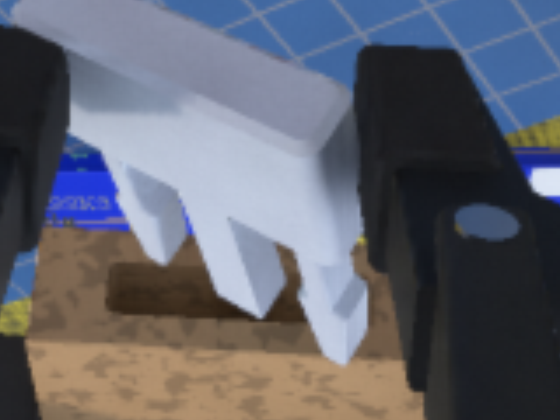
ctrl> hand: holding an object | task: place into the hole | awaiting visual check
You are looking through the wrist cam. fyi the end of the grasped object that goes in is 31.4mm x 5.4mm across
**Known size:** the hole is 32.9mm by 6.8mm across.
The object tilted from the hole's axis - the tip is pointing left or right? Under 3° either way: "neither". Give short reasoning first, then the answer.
Tip at [252, 289]
30 mm back along its center line: [205, 154]
If it were straight, that would be at [262, 153]
The difference has a component of 56.1 px left
At about 9.81 px/mm, that's 56.1 / 9.81 = 5.7 mm
Its tail end leans asin(5.7 / 30) = 11° that way, so its tip points right
Answer: Right

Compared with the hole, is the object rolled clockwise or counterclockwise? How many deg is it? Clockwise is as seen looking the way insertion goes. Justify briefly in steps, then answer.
Across its tip, its midline runs from [240, 308] to [264, 271]
Matched to the hole, that would run from [252, 311] to [253, 268]
So it's rolled about 31° clockwise
Answer: 31° clockwise

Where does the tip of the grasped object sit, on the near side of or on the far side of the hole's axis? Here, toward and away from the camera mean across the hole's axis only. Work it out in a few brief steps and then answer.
Tip at [252, 289], hole at [239, 294]
Gap along the axis ≈ 5.7 mm
Pushed straight in, it lands at [251, 311]
Its miss has a component of 16.6 px to the near side
Scale that way ≈ 7.72 px/mm
Offset = 16.6 / 7.72 = 2.2 mm
Answer: Near side

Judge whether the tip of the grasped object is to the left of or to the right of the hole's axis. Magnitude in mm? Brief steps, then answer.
Tip at [252, 289], hole at [239, 294]
Gap along the axis ≈ 5.7 mm
Pushed straight in, it lands at [251, 311]
Its miss has a component of 12.2 px right
Scale that way ≈ 8.2 px/mm
Offset = 12.2 / 8.2 = 1.5 mm
Answer: 1.5 mm right

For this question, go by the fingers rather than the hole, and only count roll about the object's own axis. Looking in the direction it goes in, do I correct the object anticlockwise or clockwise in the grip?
anticlockwise

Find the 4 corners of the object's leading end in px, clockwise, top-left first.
[169, 220], [368, 327], [345, 367], [145, 255]

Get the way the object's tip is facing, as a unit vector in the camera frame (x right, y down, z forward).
[0.21, 0.68, 0.70]

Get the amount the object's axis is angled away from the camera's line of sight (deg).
28
